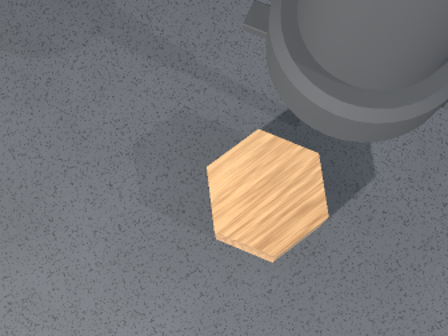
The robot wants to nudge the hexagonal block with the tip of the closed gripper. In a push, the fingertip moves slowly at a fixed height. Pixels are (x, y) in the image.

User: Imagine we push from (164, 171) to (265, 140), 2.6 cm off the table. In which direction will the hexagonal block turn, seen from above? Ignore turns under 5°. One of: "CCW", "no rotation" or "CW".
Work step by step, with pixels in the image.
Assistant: In the image, it goes mostly right.
The center of mass is at (265, 197).
The push's line passes above the center of mass.
Pushing right, above the center of mass, turns it clockwise.
Answer: CW
